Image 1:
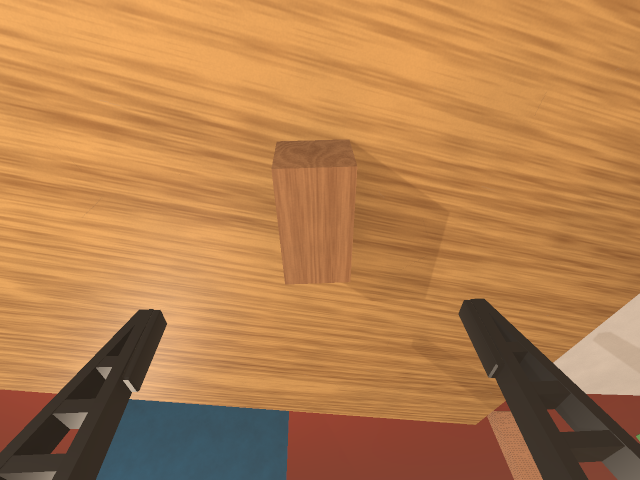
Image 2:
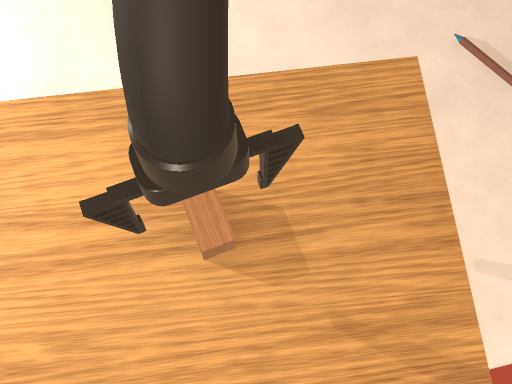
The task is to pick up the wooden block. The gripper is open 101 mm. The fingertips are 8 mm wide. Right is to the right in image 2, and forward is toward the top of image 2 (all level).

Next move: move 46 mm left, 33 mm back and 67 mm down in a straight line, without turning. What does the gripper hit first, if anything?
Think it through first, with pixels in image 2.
Path of the gripper's tip: (202, 206) to (157, 265)
Height above the table: 66 mm to -1 mm
After 54 mm, a finger hits the wooden block at (229, 225).
Answer: The wooden block
